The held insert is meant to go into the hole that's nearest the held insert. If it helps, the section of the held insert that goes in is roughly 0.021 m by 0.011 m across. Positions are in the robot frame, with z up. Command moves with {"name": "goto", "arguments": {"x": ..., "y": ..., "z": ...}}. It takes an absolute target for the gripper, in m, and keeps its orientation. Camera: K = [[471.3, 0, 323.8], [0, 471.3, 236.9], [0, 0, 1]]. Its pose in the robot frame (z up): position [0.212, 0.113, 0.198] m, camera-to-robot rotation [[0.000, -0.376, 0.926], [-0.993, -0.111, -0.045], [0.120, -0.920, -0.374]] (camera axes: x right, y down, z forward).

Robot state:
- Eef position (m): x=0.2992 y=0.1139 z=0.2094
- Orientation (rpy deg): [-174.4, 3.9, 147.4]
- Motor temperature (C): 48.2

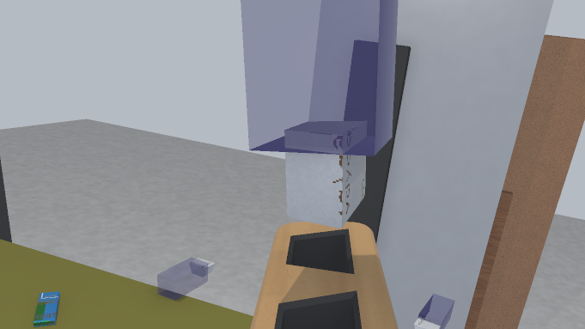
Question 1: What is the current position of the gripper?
x=0.2992 y=0.1139 z=0.2094
